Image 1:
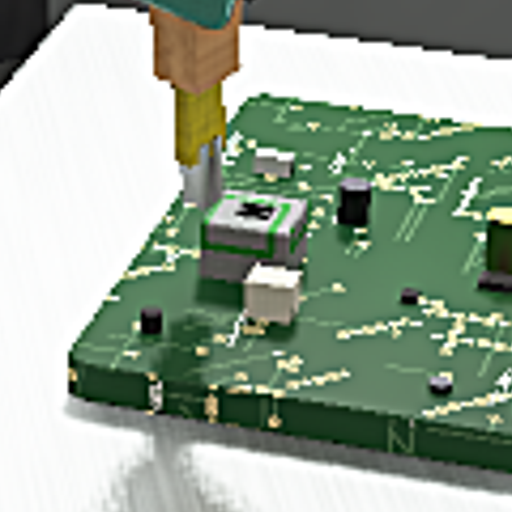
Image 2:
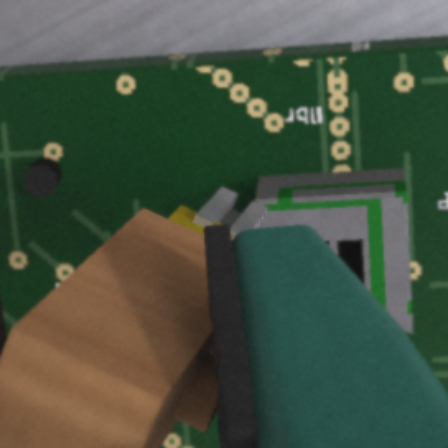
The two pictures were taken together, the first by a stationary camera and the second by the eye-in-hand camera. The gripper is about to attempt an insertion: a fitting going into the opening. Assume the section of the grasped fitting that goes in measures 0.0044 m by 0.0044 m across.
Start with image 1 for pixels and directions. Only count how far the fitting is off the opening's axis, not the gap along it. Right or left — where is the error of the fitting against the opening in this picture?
Left

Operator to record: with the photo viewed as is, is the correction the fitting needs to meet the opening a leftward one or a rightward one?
Rightward

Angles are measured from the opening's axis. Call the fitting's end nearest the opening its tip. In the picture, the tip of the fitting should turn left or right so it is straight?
left

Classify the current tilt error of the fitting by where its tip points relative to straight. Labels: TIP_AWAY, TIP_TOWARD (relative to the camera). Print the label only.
TIP_AWAY

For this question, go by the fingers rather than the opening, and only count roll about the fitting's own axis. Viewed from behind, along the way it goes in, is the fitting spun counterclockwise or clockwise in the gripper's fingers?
clockwise

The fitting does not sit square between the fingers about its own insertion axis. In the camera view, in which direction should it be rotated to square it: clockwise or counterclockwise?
Counterclockwise

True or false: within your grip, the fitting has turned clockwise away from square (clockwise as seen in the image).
True

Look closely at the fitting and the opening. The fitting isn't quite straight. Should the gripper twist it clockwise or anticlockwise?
anticlockwise

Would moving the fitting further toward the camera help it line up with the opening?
No

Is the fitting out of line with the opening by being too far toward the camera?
Yes

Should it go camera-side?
No.
